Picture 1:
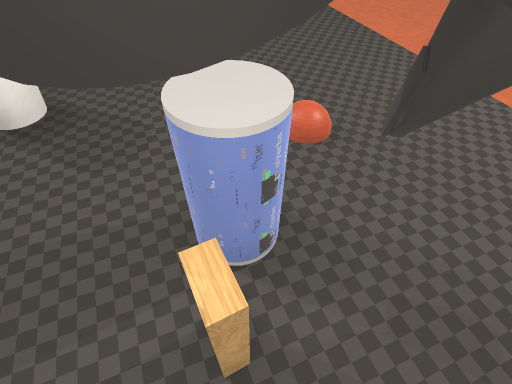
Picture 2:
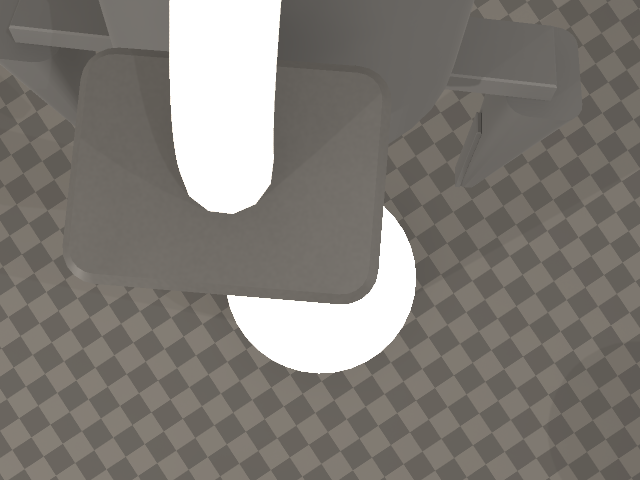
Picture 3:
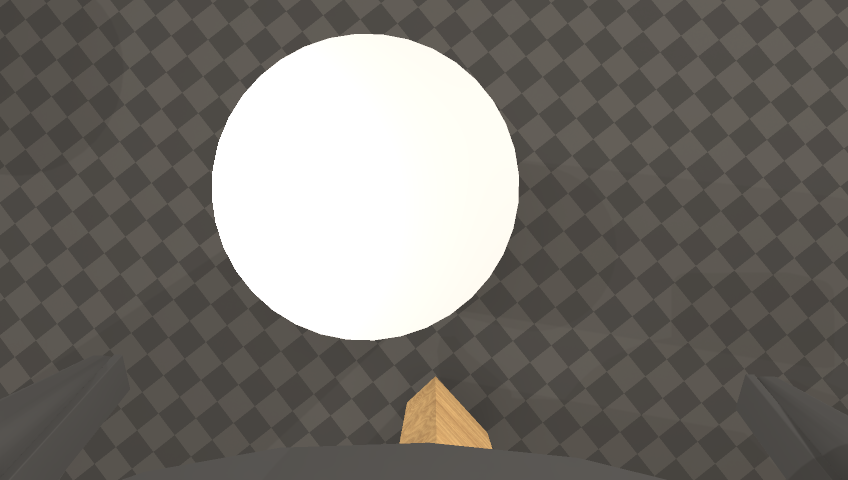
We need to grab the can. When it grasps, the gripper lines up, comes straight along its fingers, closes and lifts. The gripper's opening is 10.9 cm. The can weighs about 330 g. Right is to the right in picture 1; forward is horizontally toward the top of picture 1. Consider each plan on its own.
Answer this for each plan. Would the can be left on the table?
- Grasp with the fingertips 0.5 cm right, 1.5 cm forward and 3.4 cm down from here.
Yes
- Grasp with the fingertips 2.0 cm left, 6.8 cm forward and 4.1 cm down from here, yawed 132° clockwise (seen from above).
Yes
